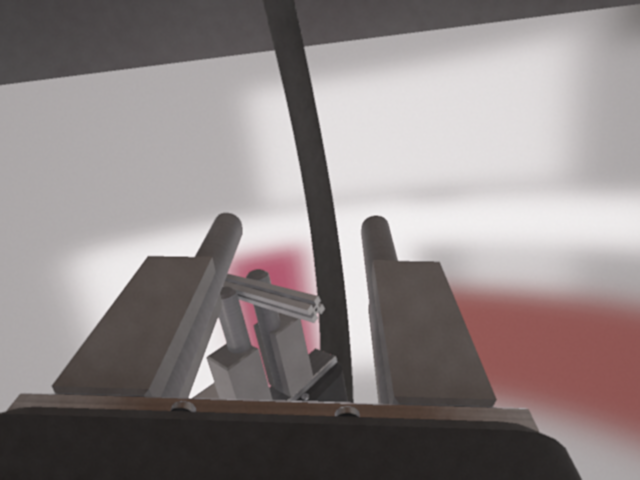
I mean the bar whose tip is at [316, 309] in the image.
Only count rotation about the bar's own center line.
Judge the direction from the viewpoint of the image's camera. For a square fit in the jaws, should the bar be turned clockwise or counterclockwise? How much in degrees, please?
18 degrees clockwise
